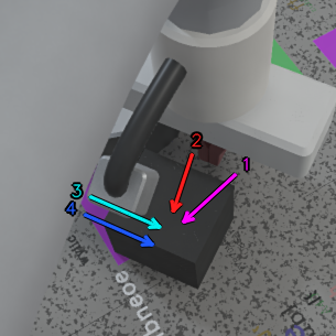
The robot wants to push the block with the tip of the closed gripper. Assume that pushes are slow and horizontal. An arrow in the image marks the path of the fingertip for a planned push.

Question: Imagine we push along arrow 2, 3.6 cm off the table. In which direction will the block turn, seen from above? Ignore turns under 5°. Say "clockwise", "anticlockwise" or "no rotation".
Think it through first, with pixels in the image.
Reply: The push goes from [192, 154] to [173, 210].
In the image, it goes mostly down.
The center of mass is at [172, 220]. Projected to the push's height, it's at [171, 215].
The push's line passes through the center of mass.
Pushing down, through the center of mass, slides it with almost no turn.
Answer: no rotation
